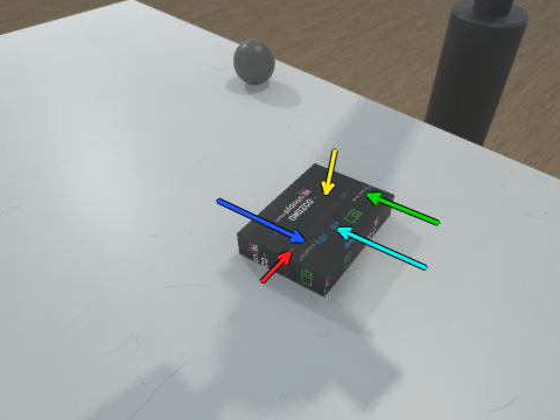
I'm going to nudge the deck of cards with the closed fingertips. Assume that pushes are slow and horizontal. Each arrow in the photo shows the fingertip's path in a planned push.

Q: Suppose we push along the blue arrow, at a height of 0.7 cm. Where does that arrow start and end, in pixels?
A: From [218, 200] to [302, 240]

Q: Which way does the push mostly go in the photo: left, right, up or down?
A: right

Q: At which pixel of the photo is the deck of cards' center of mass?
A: [319, 223]

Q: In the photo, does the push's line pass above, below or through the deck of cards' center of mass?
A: Below it

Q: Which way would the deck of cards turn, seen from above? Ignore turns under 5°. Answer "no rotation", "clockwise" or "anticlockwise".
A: anticlockwise
